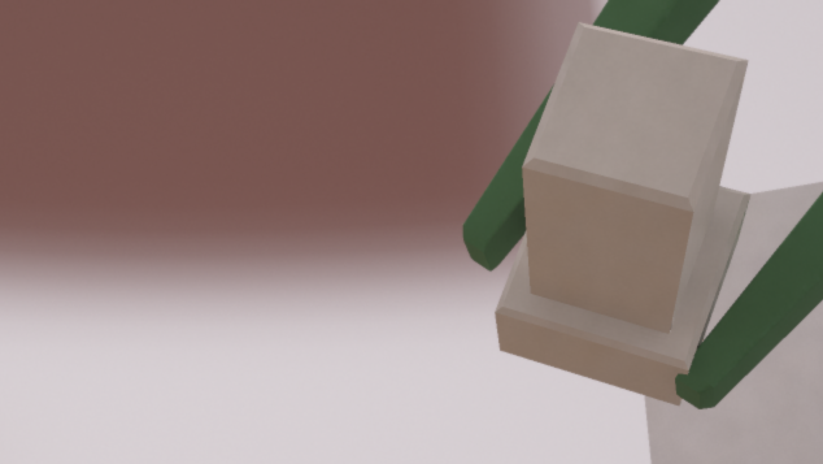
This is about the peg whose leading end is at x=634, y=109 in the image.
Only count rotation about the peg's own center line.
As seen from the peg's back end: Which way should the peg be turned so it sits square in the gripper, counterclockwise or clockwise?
Counterclockwise

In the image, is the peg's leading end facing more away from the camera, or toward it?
Toward
